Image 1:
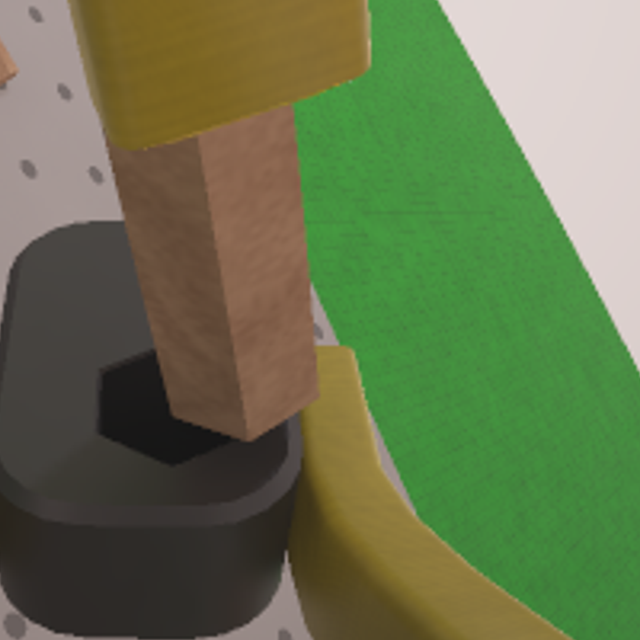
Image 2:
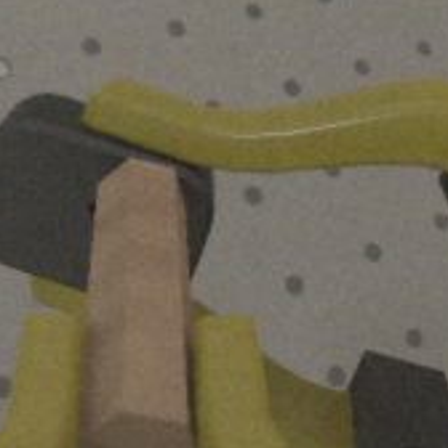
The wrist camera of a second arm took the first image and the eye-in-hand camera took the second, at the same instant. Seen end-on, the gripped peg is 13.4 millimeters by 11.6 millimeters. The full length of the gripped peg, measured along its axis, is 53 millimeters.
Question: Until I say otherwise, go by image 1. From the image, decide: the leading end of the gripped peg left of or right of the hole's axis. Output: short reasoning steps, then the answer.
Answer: Tip at (242, 374), hole at (172, 401)
Gap along the axis ≈ 3.3 mm
Pushed straight in, it lands at (240, 401)
Its miss has a component of 67.9 px right
Scale that way ≈ 12.2 px/mm
Offset = 67.9 / 12.2 = 5.6 mm
Answer: Right
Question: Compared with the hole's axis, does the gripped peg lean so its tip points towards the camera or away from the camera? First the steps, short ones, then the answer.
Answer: If it were straight, the gripped peg would be seen about 44° from end-on
It's seen about 37° from end-on
Its tail end leans 44 - 37 = 7° towards the camera, so its tip points away from the camera
Answer: Away
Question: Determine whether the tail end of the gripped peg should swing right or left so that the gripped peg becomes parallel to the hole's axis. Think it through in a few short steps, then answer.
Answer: Tip at (242, 374)
20 mm back along its center line: (214, 203)
If it were straight, that would be at (259, 178)
The difference has a component of 44.4 px left
At about 14.41 px/mm, that's 44.4 / 14.41 = 3.1 mm
Its tail end leans asin(3.1 / 20) = 9° that way, so its tip points right
Answer: Right
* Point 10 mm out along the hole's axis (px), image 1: (175, 315)
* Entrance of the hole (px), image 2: (131, 219)
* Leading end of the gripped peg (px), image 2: (141, 195)
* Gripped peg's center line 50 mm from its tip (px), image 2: (138, 433)
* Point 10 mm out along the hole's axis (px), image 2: (126, 244)
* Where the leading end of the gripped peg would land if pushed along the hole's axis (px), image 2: (142, 188)
